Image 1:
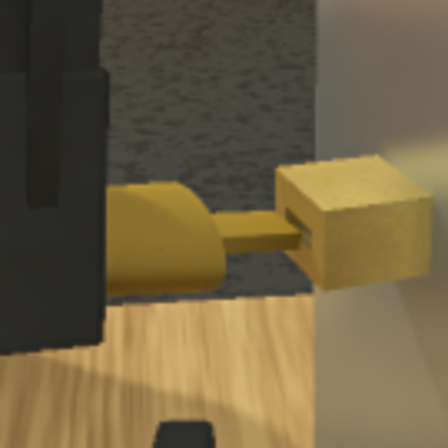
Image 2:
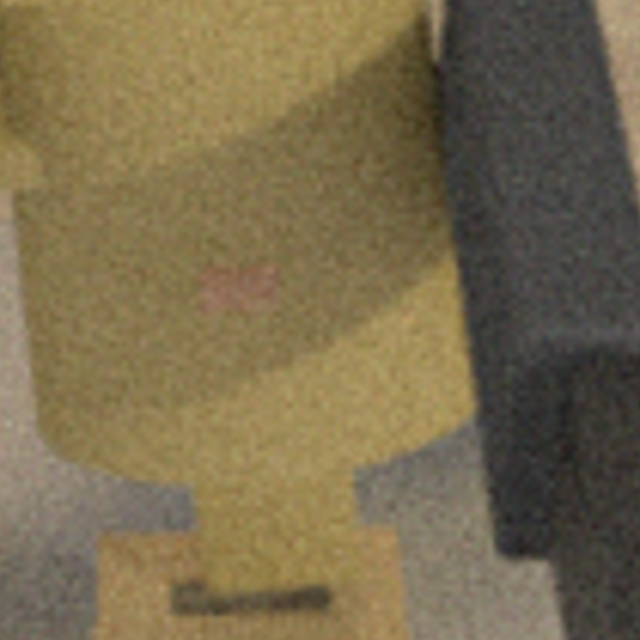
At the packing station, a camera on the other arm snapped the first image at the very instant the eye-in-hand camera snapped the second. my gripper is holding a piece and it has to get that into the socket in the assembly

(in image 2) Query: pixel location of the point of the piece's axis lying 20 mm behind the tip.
(250, 319)

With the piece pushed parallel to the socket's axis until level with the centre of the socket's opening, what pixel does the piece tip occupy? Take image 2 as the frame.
(284, 584)

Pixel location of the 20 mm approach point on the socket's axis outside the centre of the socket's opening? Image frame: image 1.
(148, 250)

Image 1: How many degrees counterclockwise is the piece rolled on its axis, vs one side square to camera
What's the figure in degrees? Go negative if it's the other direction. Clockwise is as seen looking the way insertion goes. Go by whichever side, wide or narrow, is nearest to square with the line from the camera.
-21

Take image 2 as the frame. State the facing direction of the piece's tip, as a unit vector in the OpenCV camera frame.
[0.10, 0.82, 0.57]

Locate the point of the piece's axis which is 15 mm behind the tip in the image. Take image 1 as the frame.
(179, 235)

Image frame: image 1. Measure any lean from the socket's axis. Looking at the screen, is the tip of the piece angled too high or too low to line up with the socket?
Too low

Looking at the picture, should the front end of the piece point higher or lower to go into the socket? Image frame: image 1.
higher

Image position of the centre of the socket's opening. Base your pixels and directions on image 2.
(249, 596)

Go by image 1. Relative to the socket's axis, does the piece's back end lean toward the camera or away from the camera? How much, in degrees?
8° toward

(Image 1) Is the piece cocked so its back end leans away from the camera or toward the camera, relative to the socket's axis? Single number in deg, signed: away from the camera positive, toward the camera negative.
-8

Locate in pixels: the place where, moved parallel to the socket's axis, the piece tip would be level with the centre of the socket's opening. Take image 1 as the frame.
(292, 228)

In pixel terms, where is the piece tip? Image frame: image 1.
(286, 229)

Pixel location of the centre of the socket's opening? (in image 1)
(298, 227)

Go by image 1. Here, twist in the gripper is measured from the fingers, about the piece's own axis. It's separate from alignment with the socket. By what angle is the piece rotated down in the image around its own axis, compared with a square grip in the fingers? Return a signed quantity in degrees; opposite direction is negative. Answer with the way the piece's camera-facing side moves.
0

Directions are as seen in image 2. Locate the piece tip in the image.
(284, 571)

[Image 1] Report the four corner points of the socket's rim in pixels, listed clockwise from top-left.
(285, 205), (311, 230), (311, 250), (285, 225)

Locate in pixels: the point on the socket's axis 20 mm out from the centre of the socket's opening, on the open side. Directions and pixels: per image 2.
(247, 309)

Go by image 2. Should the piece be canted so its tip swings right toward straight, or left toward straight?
Left

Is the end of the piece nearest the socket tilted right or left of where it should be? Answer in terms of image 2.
right
